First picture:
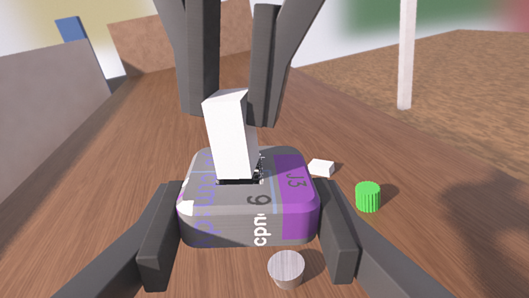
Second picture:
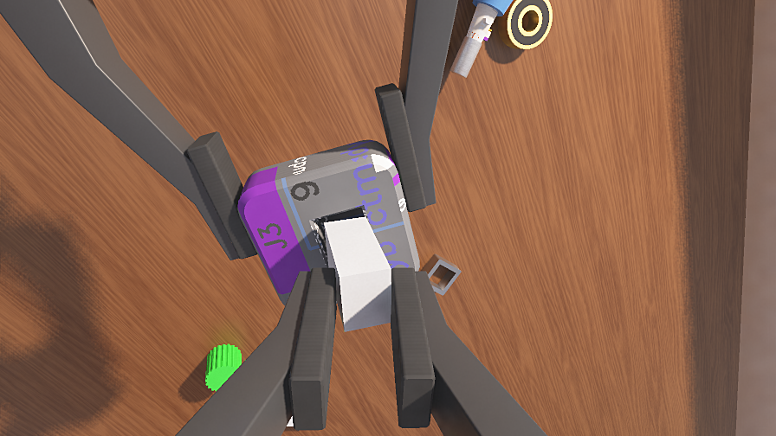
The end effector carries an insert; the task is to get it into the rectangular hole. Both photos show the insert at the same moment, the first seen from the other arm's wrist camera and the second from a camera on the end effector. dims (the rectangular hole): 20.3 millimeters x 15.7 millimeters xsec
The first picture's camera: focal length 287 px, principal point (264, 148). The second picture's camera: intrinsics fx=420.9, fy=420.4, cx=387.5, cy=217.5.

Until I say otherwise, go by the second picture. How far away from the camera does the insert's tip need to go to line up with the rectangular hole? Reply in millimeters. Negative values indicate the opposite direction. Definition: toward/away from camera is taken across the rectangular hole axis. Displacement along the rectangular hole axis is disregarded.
-0.3
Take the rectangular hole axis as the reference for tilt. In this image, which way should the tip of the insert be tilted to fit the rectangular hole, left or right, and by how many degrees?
Right, 7 degrees
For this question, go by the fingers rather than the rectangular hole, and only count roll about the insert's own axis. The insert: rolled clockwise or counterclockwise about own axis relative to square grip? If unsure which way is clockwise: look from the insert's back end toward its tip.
Counterclockwise
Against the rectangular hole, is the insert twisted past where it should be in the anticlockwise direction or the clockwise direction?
clockwise
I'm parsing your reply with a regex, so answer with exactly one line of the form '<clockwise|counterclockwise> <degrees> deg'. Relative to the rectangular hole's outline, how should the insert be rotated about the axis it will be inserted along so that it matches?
counterclockwise 12 deg
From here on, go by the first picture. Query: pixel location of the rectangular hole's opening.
(240, 169)
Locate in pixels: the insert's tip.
(239, 167)
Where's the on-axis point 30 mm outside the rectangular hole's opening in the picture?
(237, 96)
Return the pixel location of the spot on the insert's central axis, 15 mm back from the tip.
(234, 132)
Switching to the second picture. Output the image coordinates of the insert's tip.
(347, 244)
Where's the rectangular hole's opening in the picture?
(346, 241)
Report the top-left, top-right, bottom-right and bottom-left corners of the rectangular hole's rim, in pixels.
(312, 222), (361, 208), (377, 259), (332, 272)
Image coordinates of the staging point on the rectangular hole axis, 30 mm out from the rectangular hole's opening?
(352, 302)
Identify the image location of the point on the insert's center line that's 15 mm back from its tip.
(356, 270)
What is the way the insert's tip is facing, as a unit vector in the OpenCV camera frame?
[-0.26, -0.45, 0.86]
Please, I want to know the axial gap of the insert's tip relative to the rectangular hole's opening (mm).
1.1
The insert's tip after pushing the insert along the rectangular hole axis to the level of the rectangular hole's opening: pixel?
(346, 242)
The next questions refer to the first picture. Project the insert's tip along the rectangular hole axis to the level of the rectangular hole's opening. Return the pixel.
(240, 169)
